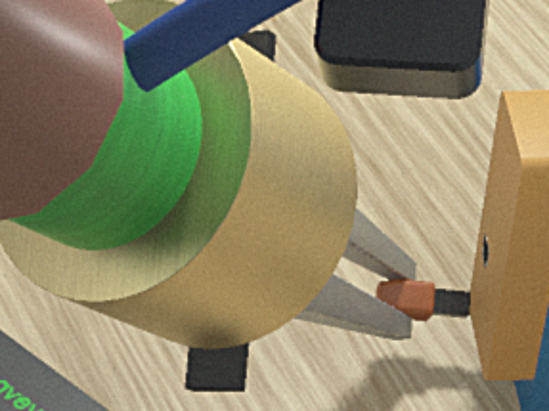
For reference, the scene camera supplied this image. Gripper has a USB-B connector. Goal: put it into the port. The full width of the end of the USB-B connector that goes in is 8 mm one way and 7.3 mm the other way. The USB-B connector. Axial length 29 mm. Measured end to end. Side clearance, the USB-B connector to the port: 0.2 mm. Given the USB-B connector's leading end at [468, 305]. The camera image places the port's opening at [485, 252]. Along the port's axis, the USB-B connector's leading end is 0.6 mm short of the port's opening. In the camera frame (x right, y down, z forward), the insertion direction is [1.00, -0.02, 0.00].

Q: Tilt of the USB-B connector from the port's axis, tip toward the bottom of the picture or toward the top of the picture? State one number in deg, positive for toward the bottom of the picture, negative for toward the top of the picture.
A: 7
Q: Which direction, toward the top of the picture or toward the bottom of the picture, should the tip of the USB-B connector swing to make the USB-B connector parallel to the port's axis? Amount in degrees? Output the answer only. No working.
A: Up, 7°
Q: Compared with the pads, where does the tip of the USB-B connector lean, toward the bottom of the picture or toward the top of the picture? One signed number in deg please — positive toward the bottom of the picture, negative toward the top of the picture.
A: 0
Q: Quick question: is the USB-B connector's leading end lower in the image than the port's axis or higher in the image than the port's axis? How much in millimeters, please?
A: Lower, 17.0 mm
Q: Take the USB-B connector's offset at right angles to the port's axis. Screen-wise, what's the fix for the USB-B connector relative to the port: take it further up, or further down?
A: Take it further up on the screen.
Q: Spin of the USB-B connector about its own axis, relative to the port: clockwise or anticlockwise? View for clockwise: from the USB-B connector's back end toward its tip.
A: Clockwise
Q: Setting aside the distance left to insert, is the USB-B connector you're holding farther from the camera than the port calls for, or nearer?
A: Farther
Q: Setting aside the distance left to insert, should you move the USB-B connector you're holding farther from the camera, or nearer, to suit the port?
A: Nearer
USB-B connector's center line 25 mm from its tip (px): [391, 298]
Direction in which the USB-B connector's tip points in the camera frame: [0.99, 0.10, -0.03]
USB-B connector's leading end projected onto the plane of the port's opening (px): [470, 305]
